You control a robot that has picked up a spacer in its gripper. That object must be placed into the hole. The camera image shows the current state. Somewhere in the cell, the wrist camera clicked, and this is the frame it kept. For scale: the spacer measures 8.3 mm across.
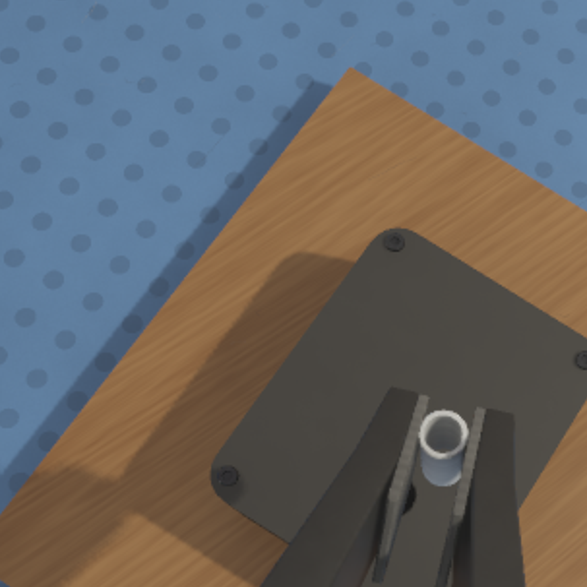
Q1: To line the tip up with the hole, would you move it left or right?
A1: left
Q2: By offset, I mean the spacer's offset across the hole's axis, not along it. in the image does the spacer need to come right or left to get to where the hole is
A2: left
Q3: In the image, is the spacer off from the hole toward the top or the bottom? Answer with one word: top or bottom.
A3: bottom
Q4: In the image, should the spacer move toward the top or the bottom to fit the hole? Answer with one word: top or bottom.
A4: top
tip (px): (443, 465)
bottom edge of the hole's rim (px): (392, 517)
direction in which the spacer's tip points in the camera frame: [-0.11, 0.28, 0.95]
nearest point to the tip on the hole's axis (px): (385, 454)
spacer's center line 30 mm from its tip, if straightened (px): (447, 436)
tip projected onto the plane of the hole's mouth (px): (438, 503)
